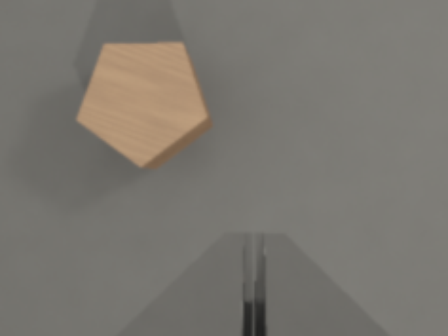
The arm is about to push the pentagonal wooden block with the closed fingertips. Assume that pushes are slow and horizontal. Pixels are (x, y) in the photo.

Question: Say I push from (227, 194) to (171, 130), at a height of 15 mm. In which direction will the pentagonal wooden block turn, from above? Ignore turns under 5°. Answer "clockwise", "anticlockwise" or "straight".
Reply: straight
